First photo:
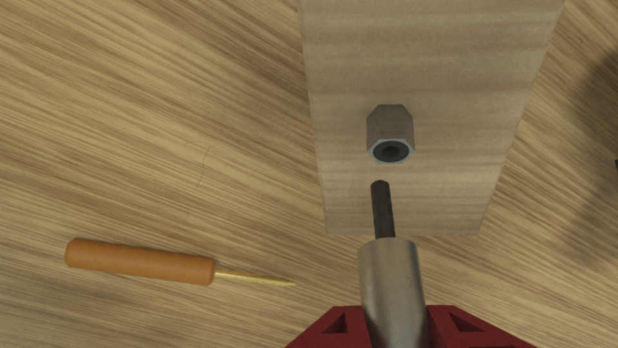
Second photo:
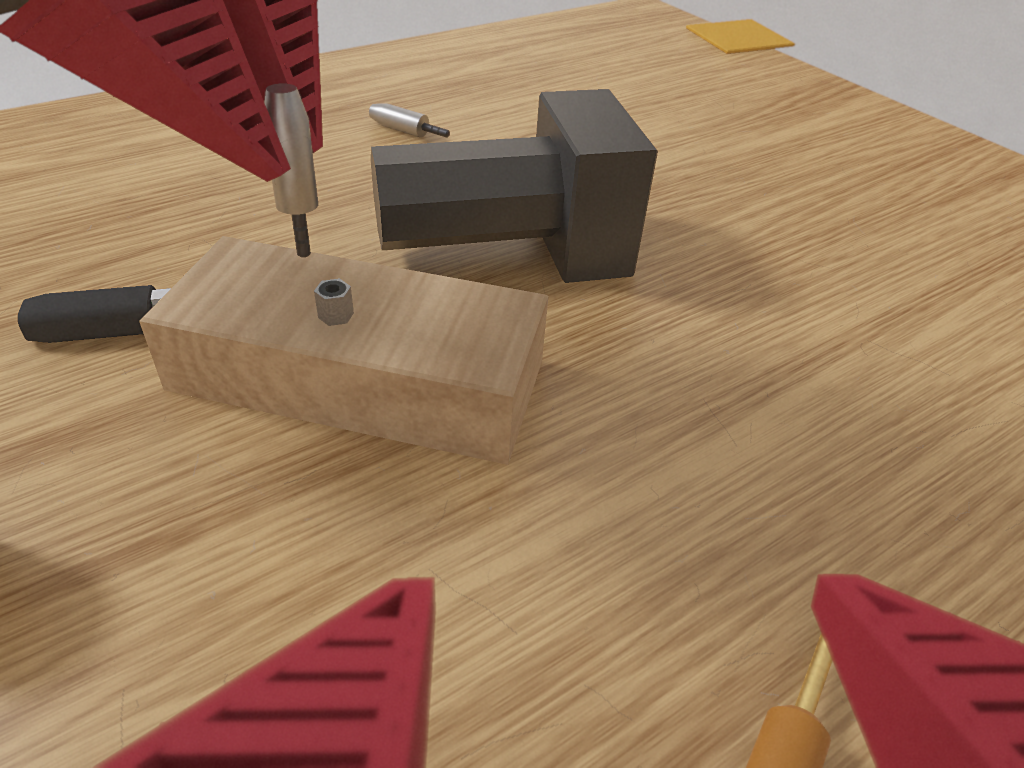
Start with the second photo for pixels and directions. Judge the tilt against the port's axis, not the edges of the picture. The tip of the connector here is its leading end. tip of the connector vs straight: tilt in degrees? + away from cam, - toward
-3.8°
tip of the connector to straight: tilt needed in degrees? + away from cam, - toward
+3.8°
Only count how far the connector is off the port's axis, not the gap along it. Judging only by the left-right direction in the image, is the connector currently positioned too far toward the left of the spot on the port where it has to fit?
Yes
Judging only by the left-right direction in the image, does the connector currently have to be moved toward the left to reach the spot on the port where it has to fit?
No
